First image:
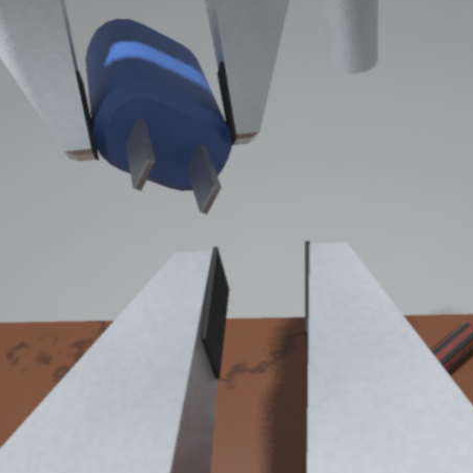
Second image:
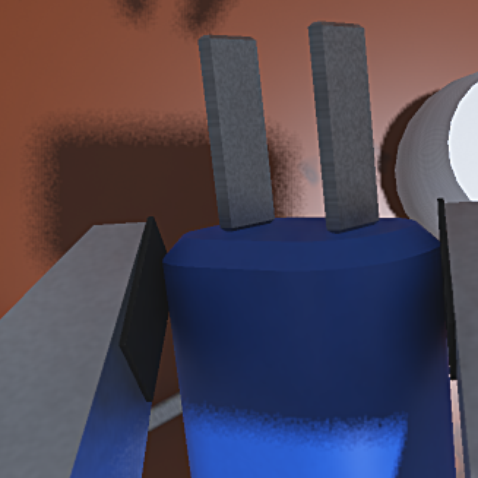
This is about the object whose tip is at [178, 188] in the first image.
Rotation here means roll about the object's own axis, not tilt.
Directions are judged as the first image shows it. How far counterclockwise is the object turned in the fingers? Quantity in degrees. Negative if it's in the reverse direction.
-31
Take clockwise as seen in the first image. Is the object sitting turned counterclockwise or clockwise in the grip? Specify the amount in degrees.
clockwise, 31 deg
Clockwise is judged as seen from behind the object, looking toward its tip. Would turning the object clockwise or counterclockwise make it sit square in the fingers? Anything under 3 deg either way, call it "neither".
clockwise
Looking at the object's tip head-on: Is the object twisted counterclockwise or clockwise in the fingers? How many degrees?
clockwise, 31 deg
